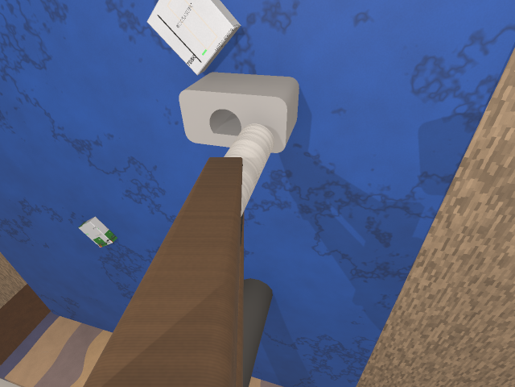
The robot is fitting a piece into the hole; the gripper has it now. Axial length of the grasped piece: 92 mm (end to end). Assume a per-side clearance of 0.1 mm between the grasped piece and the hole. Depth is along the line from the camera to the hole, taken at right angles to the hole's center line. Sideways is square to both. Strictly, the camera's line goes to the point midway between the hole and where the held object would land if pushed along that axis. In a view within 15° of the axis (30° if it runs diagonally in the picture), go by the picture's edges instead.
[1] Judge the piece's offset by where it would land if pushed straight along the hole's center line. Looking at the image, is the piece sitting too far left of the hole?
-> No
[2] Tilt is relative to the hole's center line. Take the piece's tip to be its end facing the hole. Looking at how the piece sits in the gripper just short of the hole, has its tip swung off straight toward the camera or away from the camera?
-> Its tip has swung 3° toward the camera.
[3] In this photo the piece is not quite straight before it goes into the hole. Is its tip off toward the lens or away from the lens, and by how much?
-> Toward the lens, 3°
